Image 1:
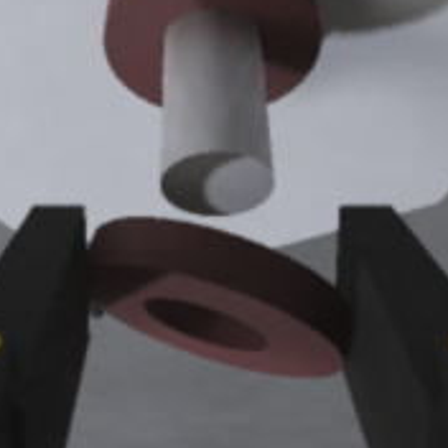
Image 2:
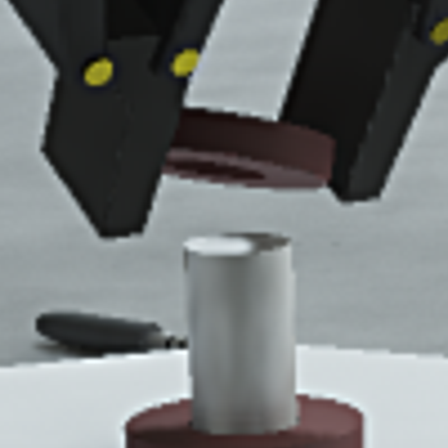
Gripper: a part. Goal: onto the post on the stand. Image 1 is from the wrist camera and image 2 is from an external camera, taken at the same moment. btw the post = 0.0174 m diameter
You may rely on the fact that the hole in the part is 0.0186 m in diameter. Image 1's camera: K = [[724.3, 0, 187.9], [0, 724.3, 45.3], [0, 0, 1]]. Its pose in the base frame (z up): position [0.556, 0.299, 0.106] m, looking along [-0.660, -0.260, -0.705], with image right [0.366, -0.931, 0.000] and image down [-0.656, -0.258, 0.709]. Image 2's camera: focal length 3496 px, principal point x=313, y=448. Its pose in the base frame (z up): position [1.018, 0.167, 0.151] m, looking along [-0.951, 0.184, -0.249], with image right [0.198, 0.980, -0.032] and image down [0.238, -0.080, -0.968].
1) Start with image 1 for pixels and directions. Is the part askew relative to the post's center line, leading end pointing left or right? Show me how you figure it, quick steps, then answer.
Leading end at x=218, y=279
10 mm back along its center line: x=198, y=347
If it were straight, that would be at x=220, y=347
The difference has a component of 21.9 px left
At about 7.19 px/mm, that's 21.9 / 7.19 = 3.0 mm
Its back end leans asin(3.0 / 10) = 17° that way, so its leading end points right
Answer: Right
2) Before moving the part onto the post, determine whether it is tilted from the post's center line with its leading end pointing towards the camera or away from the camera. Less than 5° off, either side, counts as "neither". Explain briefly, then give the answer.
If it were straight, the part would be seen about 63° from end-on
It's seen about 72° from end-on
Its back end leans 72 - 63 = 9° away from the camera, so its leading end points towards the camera
Answer: Towards
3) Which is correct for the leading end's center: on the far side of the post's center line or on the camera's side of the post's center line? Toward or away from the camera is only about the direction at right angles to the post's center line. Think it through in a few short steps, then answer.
Image 1: leading end at x=218, y=279, post at x=217, y=185
Image 2: leading end at x=209, y=168, post at x=237, y=243
Let g be the gap along the axis, d the offset away from image 1's camera, and s the offset to the right in image 1
s ≈ -0.3 mm
In image 1 it looks 13.5 mm out along the axis: 0.83 g + 0.56 d = 13.5
In image 2 it looks -4.0 mm across the axis (right is positive): -0.56 d - 0.83 s = -4.0
Solving: g = 11.1 mm, d = 7.6 mm
Answer: Far side
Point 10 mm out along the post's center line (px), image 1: x=219, y=245
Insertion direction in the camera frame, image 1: [0.00, -0.71, 0.70]
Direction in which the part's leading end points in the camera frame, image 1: [0.30, -0.78, 0.55]
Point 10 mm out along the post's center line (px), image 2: x=235, y=181
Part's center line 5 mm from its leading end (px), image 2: x=214, y=138
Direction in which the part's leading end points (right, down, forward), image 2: [-0.14, 0.99, -0.05]
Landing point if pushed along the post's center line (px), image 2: x=212, y=236
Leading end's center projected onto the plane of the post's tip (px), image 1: x=216, y=213
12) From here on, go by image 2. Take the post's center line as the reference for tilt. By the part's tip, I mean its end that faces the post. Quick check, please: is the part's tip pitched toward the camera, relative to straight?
Yes
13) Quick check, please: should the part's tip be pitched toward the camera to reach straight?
No
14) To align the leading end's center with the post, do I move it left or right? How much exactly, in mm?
Right, 4.0 mm
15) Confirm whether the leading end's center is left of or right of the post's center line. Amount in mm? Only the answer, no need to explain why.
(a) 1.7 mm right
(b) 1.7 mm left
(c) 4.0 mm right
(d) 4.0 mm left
d
